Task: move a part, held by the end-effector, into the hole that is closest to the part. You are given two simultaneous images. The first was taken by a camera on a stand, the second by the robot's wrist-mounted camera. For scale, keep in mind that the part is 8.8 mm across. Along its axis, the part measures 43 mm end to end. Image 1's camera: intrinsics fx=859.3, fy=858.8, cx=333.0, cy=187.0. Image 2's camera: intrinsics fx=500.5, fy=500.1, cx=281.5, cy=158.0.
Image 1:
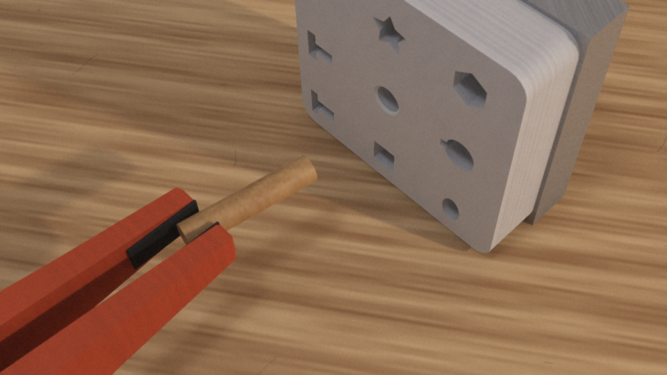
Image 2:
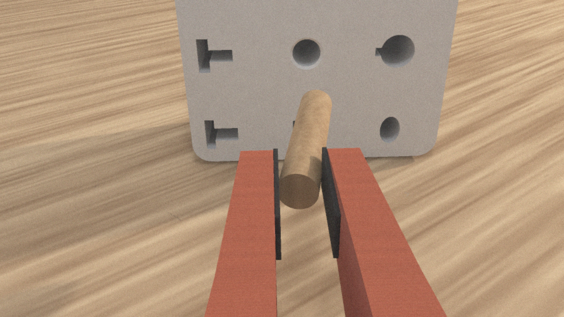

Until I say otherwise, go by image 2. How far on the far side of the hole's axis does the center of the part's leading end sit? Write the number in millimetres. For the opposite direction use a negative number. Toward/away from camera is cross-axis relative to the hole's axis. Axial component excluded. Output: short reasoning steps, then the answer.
Image 2: tip at [316, 104], hole at [306, 53]
Image 1: tip at [309, 167], hole at [386, 100]
Let g be the gap along the axis, d the offset away from image 2's camera, and s the offset to the right in image 2
s ≈ -0.3 mm
In image 2 it looks 14.1 mm out along the axis: 0.33 g + 0.95 d = 14.1
In image 1 it looks 30.8 mm out along the axis: 0.88 g + 0.36 d - 0.32 s = 30.8
Solving: g = 33.6 mm, d = 3.2 mm
=> 3.2

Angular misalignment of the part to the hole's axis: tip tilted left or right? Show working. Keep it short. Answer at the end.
Tip at [316, 104]
30 mm back along its center line: [304, 158]
If it were straight, that would be at [327, 158]
The difference has a component of 22.2 px left
At about 4.39 px/mm, that's 22.2 / 4.39 = 5.1 mm
Its rear end leans asin(5.1 / 30) = 10° that way, so its tip points right
=> right

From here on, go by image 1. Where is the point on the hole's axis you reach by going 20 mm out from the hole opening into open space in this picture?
[340, 135]

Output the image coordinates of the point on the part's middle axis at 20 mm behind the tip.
[253, 199]

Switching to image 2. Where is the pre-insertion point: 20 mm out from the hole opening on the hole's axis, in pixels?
[311, 75]

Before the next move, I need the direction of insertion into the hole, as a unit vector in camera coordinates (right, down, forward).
[-0.03, -0.51, 0.86]

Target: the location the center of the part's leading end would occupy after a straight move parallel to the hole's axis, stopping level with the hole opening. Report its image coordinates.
[307, 63]

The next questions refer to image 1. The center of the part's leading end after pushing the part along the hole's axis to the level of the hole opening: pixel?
[386, 107]

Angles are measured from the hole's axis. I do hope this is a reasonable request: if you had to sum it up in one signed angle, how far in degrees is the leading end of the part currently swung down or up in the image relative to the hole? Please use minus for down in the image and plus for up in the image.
-8°

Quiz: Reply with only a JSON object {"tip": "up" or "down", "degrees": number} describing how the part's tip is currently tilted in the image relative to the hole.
{"tip": "down", "degrees": 8}

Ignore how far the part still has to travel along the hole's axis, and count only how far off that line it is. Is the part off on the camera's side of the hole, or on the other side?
the other side

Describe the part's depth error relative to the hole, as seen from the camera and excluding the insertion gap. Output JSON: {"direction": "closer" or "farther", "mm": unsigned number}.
{"direction": "farther", "mm": 2.6}
